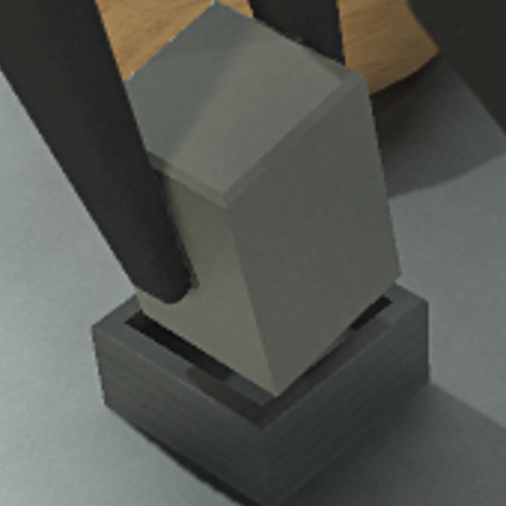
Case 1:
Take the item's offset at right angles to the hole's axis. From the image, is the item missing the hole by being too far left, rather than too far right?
No
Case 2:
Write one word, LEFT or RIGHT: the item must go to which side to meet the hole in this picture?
LEFT
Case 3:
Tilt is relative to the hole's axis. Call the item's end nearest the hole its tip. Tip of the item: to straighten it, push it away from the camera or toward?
Toward
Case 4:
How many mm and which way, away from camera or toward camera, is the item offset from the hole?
6.2 mm toward the camera.
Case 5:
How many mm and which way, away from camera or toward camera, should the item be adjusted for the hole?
6.2 mm away from the camera.
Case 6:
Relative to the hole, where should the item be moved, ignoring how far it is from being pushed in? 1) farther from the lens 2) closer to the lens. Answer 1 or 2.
1
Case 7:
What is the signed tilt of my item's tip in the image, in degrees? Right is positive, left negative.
6°
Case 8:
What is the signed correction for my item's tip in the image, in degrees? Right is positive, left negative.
-6°
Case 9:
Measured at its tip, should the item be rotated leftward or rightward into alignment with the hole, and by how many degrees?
Leftward, 6°
